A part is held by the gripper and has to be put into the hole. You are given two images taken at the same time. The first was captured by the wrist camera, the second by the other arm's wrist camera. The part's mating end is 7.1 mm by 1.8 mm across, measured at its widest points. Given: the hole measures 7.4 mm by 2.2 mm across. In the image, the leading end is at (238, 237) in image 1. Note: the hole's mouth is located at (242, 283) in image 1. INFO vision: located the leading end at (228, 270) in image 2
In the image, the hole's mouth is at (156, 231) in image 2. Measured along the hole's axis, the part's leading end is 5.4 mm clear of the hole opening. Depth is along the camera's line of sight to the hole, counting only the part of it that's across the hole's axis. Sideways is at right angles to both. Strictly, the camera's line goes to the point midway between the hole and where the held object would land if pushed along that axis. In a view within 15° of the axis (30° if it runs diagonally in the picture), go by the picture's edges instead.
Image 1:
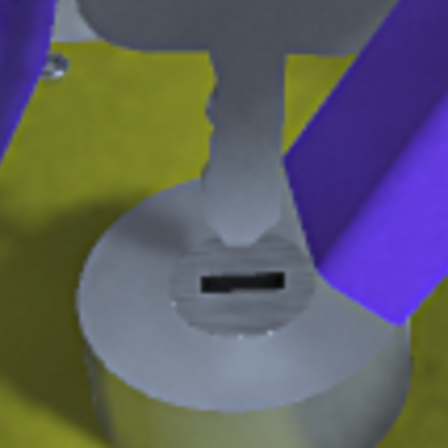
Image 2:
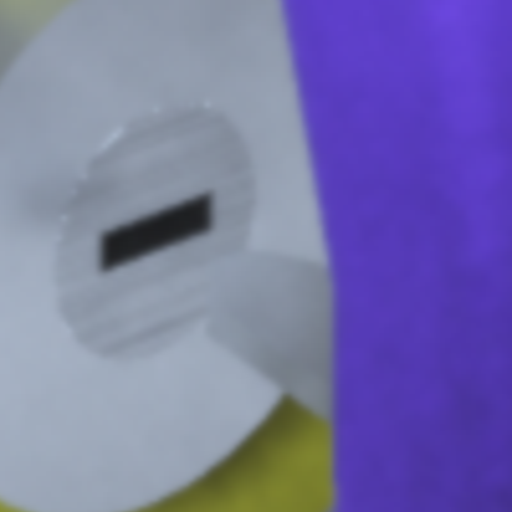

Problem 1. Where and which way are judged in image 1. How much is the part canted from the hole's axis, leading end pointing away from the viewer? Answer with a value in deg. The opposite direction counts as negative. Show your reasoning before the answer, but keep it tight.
If it were straight, the part would be seen about 46° from end-on
It's seen about 49° from end-on
Its back end leans 49 - 46 = 3° away from the viewer, so its leading end points toward the viewer
Answer: -3
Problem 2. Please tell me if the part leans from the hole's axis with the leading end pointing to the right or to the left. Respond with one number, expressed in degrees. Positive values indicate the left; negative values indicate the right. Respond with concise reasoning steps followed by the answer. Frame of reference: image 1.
Leading end at (238, 237)
20 mm back along its center line: (243, 50)
If it were straight, that would be at (220, 58)
The difference has a component of 23.3 px to the right
At about 12.13 px/mm, that's 23.3 / 12.13 = 1.9 mm
Its back end leans asin(1.9 / 20) = 5° that way, so its leading end points to the left
Answer: 5
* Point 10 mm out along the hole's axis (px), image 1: (233, 198)
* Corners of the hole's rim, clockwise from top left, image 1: (201, 276), (284, 272), (284, 290), (200, 293)
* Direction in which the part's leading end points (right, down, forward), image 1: [-0.03, 0.88, 0.48]
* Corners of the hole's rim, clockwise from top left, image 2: (98, 233), (212, 189), (212, 229), (98, 274)
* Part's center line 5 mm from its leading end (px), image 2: (291, 314)
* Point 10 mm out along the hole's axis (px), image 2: (294, 302)
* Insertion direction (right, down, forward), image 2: [-0.69, -0.19, 0.70]
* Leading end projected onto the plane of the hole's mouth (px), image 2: (154, 233)
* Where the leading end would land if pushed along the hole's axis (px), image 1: (243, 282)
